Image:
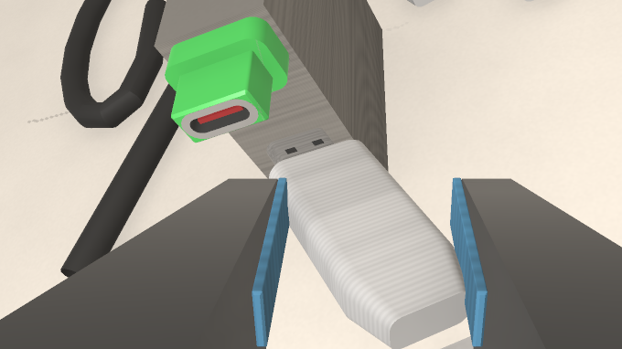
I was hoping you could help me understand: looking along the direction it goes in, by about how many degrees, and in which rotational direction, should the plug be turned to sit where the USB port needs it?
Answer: 24° counterclockwise

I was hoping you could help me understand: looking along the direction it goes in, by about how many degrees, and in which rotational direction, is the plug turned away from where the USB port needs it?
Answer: 24° clockwise

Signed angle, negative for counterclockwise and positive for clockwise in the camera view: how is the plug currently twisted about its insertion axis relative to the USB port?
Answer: 24°

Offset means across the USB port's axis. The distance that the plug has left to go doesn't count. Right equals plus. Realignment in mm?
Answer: -10 mm

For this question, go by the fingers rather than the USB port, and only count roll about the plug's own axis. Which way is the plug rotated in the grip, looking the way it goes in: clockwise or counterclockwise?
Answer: counterclockwise

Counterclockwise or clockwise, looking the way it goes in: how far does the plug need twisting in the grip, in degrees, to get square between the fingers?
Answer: clockwise, 2 degrees

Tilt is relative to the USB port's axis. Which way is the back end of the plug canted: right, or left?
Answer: It's canted right.

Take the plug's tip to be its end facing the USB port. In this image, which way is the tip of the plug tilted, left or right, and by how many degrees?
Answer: Left, 23 degrees

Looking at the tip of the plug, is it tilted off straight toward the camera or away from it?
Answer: Away

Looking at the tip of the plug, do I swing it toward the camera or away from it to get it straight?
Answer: Toward
